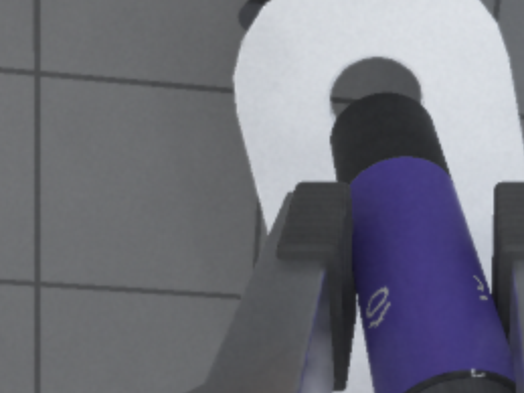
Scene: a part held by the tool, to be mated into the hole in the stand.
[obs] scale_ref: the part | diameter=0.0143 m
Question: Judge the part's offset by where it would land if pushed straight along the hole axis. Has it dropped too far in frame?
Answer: No
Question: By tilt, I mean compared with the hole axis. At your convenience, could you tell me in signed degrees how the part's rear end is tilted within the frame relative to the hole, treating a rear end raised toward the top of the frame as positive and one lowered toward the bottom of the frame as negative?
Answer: -20°
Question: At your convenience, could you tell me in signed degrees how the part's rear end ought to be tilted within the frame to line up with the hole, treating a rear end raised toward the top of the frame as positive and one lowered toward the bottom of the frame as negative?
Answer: +20°
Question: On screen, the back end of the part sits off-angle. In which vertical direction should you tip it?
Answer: Up
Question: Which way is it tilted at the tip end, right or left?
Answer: left
